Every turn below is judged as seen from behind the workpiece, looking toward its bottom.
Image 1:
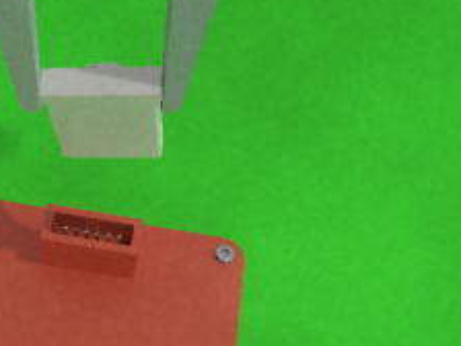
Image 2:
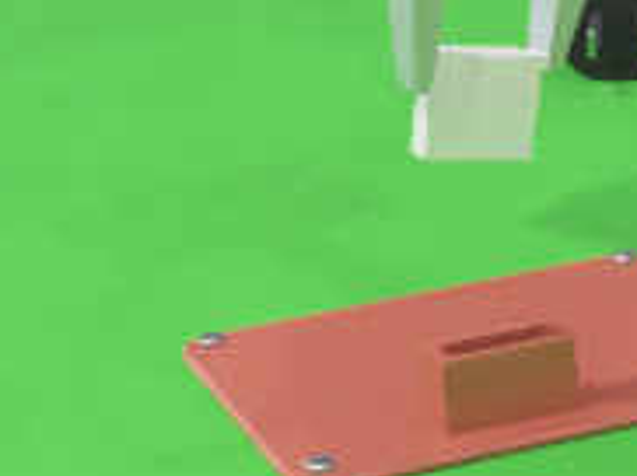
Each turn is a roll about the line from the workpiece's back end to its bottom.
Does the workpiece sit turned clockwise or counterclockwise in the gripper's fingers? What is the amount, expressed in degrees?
7 deg clockwise

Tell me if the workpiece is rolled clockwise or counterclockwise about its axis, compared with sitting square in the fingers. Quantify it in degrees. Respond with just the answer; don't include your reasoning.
7 deg clockwise
